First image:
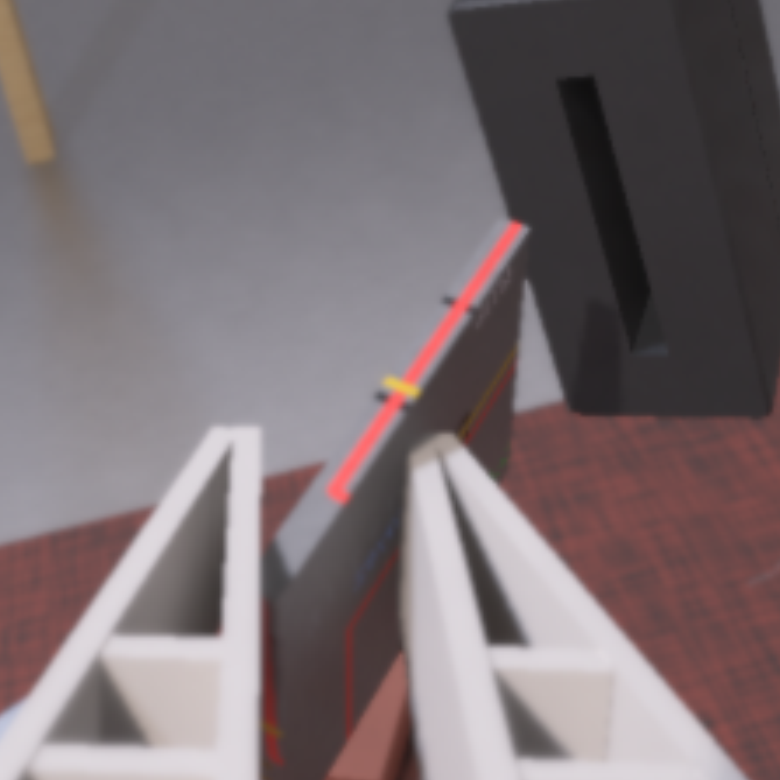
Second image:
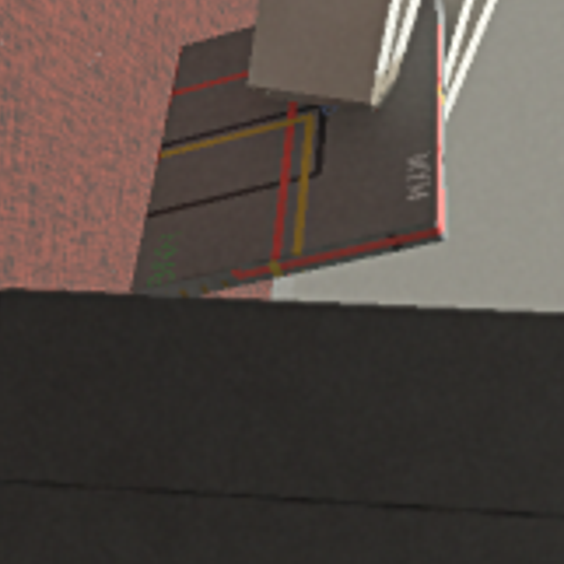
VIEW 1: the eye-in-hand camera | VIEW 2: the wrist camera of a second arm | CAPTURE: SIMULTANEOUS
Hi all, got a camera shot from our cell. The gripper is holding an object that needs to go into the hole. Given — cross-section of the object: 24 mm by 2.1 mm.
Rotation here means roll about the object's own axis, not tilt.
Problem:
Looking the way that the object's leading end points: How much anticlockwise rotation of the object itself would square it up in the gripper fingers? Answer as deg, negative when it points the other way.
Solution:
-4
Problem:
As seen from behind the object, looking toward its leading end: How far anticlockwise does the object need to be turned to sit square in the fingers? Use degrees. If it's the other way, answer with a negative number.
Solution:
-4
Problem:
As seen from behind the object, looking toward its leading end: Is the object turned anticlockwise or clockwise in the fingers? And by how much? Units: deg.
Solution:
anticlockwise, 4 degrees
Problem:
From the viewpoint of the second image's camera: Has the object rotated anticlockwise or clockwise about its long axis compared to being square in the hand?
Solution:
clockwise
